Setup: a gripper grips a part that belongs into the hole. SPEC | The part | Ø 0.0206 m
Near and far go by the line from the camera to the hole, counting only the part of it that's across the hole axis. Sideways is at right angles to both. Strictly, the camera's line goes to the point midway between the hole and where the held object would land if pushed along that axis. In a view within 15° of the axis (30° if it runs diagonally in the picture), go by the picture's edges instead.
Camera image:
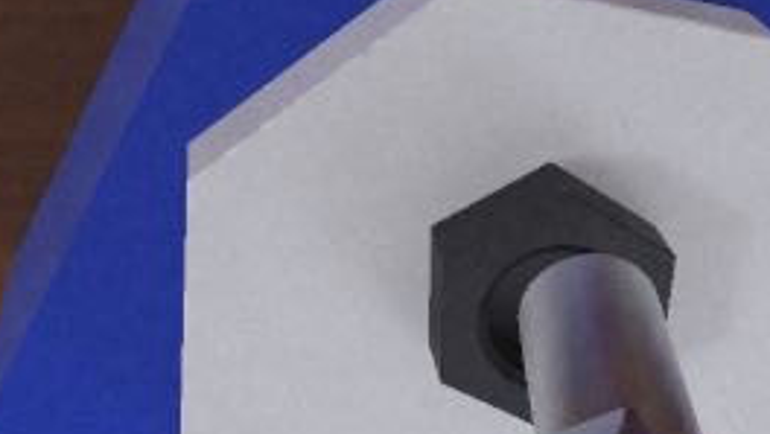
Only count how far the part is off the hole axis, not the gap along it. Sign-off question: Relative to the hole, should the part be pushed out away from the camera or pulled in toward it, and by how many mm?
Out away from the camera, 14.1 mm
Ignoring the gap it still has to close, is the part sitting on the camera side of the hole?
Yes
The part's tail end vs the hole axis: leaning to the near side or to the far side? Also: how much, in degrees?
Far side, 1 deg
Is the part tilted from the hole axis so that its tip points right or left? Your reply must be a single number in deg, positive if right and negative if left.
8
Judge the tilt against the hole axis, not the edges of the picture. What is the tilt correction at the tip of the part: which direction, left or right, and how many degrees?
Left, 8°
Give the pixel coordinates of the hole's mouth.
(558, 320)
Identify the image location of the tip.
(589, 317)
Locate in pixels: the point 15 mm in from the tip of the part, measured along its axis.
(603, 377)
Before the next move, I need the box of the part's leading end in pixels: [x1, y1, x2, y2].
[518, 254, 659, 375]
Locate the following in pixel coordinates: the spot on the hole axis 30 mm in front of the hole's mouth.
(603, 415)
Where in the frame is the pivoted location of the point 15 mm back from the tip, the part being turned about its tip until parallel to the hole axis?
(617, 369)
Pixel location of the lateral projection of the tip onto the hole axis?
(597, 402)
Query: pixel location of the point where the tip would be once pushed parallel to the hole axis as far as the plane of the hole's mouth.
(549, 240)
